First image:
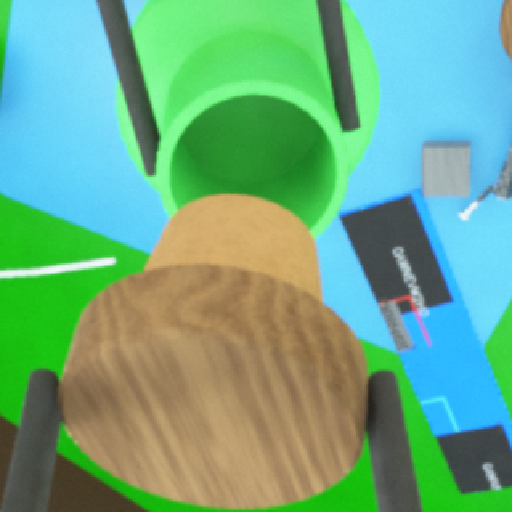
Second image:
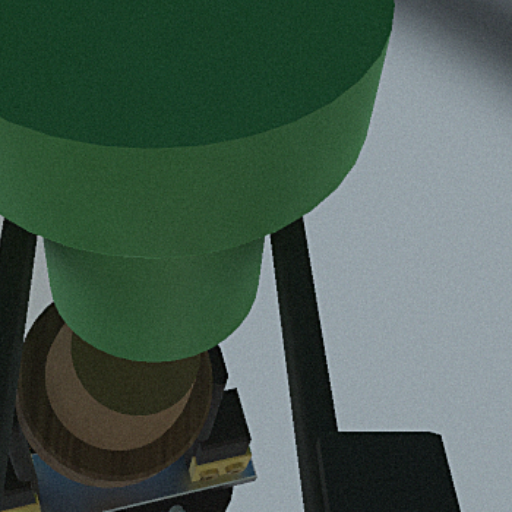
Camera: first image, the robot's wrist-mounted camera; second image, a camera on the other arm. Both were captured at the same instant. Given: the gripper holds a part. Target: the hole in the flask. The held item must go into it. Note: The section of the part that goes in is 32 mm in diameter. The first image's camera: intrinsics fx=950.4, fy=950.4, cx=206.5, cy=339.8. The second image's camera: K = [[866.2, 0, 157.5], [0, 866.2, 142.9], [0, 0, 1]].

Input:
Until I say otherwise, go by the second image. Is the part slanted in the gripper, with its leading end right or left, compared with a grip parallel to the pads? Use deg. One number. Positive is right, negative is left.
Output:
+8

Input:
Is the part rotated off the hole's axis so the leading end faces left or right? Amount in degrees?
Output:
Right, 11°

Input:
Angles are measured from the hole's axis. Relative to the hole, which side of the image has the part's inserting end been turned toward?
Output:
Right

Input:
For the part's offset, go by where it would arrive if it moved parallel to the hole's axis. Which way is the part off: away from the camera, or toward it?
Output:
away

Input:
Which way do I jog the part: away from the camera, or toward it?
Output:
toward

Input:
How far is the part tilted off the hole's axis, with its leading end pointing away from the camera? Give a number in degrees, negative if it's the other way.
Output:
-17

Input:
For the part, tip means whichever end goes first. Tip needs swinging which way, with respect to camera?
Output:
Away from the camera.
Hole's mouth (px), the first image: [252, 176]
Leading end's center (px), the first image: [238, 253]
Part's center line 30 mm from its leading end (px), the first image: [213, 398]
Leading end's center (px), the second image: [136, 347]
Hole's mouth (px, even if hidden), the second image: [154, 271]
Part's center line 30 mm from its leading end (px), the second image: [112, 381]
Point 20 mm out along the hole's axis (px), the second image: [154, 333]
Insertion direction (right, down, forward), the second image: [0.00, -0.71, -0.70]
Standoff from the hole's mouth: 28 mm
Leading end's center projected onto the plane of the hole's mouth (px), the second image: [134, 263]
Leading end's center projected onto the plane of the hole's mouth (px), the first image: [236, 188]

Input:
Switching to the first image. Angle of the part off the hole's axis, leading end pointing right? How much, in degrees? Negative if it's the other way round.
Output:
+9

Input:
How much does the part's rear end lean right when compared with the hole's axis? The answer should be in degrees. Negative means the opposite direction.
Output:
-9
